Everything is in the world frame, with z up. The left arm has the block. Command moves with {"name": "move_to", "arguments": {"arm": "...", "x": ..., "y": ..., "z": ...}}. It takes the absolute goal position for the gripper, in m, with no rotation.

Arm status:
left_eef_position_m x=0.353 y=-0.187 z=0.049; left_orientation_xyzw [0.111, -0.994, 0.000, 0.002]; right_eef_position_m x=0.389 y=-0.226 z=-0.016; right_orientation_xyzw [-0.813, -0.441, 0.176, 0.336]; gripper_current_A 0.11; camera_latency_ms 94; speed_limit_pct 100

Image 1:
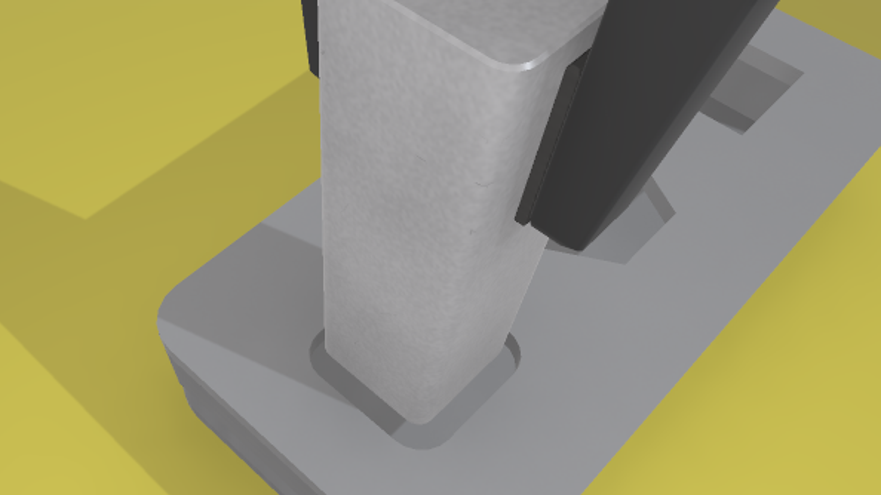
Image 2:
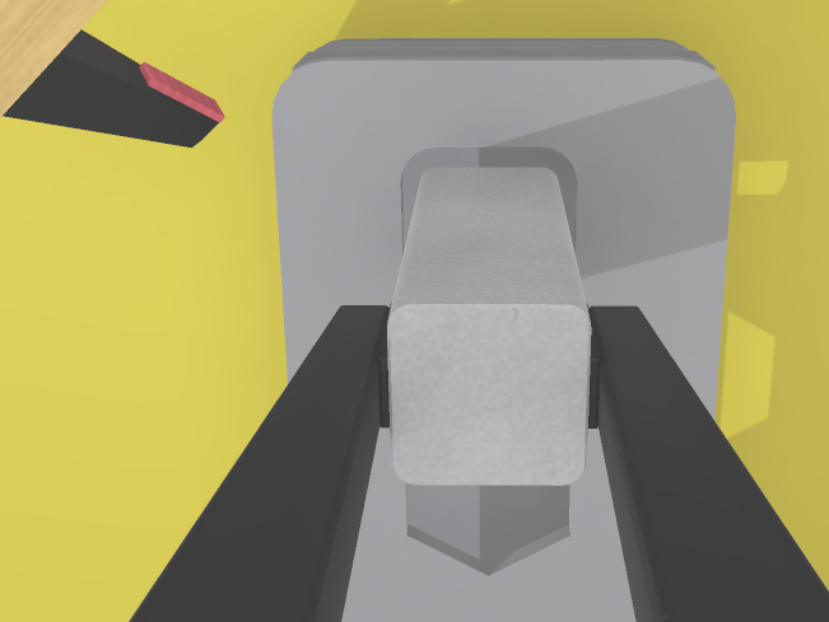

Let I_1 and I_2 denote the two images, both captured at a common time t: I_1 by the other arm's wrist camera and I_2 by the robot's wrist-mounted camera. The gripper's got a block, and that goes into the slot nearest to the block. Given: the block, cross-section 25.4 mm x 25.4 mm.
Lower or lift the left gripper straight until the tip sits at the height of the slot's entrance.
{"name": "move_to", "arguments": {"arm": "left", "x": 0.353, "y": -0.187, "z": 0.045}}

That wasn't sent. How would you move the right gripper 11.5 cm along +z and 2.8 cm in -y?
{"name": "move_to", "arguments": {"arm": "right", "x": 0.389, "y": -0.254, "z": 0.099}}
